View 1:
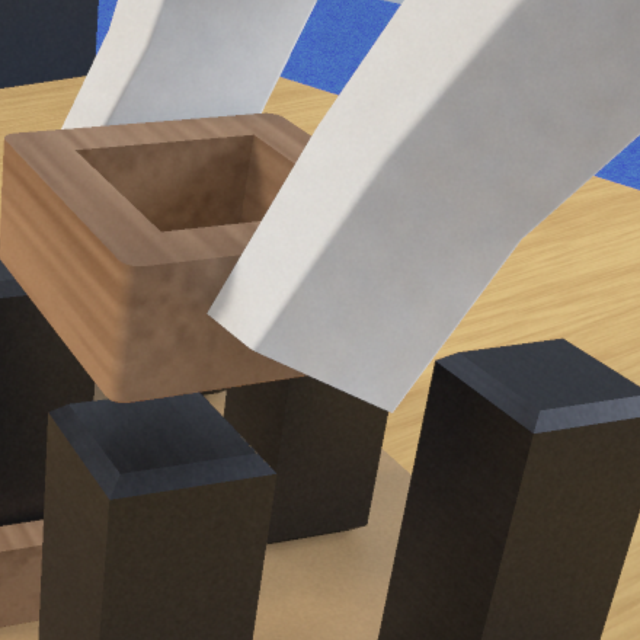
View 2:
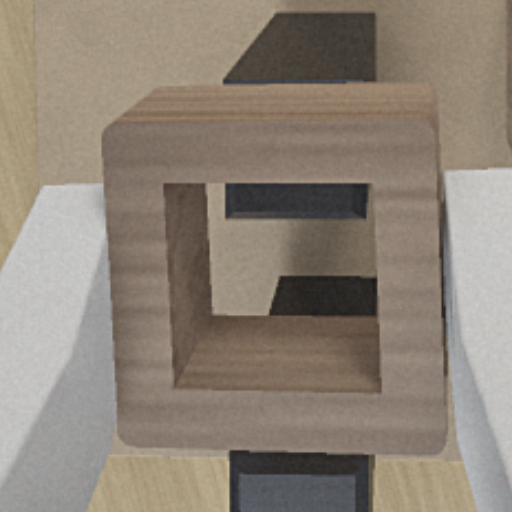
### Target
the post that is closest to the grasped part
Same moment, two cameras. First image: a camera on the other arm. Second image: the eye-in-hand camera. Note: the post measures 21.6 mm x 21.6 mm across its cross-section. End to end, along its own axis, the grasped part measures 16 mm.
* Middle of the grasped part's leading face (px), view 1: (194, 303)
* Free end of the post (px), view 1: (159, 428)
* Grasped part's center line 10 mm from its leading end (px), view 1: (204, 227)
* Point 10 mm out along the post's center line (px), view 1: (166, 355)
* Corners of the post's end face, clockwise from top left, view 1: (68, 404), (194, 387), (256, 453), (120, 473)
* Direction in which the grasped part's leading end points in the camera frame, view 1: [-0.04, 0.85, 0.53]
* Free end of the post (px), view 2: (293, 154)
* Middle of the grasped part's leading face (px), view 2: (297, 226)
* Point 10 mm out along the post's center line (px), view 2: (284, 179)
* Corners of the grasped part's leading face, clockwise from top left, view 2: (149, 85), (437, 81), (448, 370), (164, 365)
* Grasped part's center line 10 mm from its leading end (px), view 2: (282, 262)
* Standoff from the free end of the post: 15 mm
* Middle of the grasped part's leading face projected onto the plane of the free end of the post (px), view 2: (309, 182)
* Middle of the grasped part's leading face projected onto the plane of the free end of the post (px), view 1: (183, 414)

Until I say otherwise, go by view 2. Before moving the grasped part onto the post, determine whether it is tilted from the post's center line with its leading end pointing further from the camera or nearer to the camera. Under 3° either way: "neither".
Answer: neither

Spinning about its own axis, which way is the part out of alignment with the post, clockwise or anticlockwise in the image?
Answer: It's out anticlockwise.

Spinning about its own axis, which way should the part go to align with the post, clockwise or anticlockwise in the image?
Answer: It should go clockwise.

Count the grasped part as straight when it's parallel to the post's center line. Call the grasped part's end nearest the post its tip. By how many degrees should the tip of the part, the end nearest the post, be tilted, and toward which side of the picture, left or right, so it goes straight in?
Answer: 3° to the left

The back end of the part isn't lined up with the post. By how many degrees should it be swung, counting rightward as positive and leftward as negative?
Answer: +3°

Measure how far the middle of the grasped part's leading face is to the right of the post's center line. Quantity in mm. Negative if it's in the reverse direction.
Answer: 4

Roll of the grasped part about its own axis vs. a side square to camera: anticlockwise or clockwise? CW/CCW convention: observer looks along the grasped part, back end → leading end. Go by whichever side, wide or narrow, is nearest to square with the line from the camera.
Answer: Anticlockwise

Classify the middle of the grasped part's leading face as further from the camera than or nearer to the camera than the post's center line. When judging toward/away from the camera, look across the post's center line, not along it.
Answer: Further

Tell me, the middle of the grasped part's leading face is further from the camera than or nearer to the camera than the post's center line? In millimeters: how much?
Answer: 3 mm further
